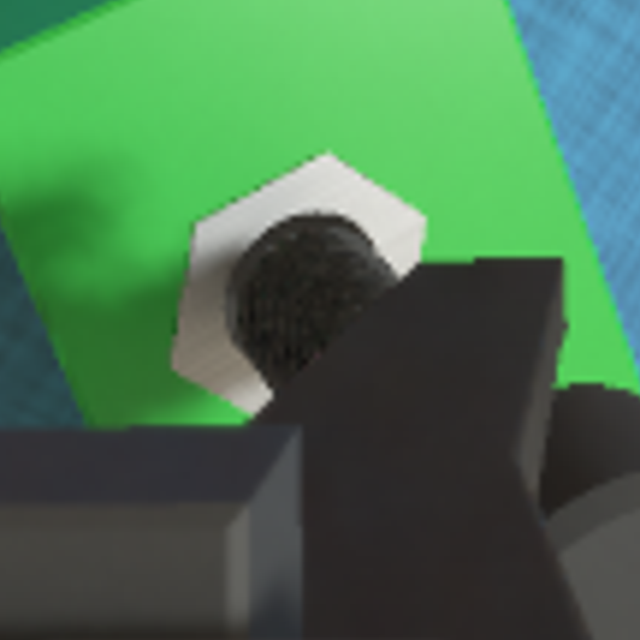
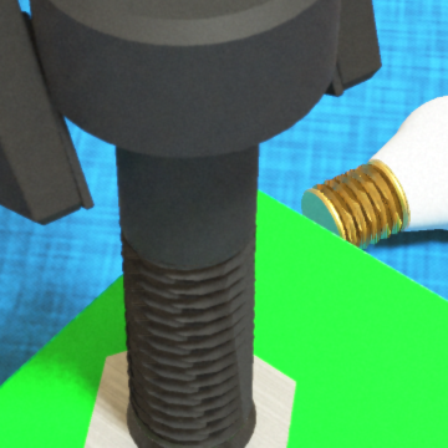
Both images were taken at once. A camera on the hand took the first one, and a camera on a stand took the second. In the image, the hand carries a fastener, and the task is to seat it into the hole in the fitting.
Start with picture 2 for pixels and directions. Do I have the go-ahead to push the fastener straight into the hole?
Yes. It's lined up and straight, so push it straight in.
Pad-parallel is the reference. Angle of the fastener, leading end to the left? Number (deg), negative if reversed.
0
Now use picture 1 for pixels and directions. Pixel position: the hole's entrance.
(303, 290)
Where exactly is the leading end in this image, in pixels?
(309, 298)
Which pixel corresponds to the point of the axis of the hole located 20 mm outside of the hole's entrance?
(359, 361)
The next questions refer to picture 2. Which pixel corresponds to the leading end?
(191, 403)
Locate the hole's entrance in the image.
(191, 415)
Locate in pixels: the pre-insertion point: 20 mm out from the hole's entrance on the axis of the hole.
(190, 320)
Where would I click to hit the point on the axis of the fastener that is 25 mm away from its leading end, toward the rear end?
(189, 280)
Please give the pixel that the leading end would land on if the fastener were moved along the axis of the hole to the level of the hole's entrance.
(191, 414)
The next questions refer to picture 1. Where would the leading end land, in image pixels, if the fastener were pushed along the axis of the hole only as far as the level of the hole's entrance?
(303, 290)
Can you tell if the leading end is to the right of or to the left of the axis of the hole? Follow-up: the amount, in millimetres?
0.1 mm left
